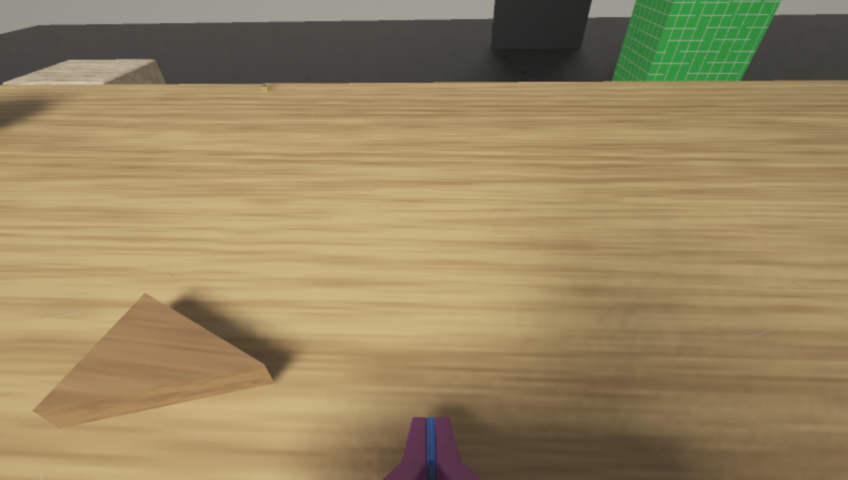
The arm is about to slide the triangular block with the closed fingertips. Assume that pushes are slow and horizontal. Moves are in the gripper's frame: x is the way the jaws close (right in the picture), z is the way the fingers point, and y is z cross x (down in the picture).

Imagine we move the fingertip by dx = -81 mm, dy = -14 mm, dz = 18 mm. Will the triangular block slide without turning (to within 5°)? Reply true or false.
false

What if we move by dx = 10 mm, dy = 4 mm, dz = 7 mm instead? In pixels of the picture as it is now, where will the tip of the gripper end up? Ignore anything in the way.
(462, 433)
